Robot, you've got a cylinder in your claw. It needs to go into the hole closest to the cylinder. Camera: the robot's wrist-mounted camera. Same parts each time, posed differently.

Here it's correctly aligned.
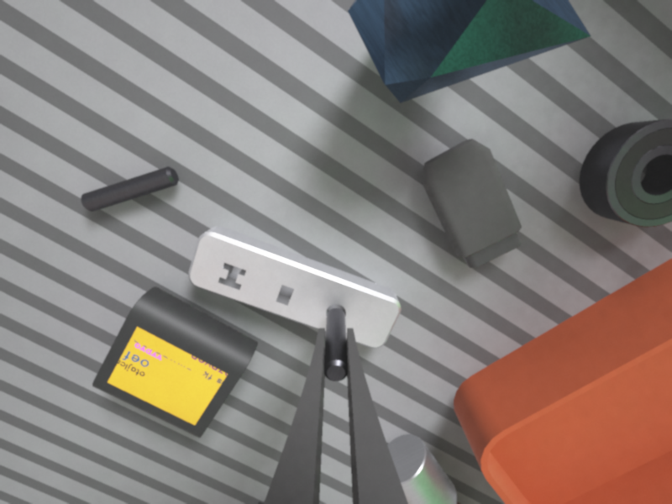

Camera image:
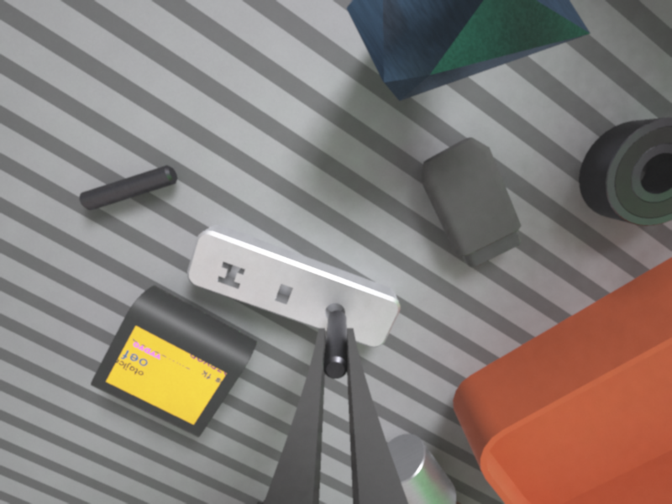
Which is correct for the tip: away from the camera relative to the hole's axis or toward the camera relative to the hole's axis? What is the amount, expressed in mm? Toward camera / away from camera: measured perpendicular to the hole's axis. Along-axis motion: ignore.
2 mm away

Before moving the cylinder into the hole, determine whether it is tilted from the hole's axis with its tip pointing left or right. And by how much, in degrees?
1° right

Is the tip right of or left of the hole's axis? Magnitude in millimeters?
1 mm right
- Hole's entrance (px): [335, 312]
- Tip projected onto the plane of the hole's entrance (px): [337, 316]
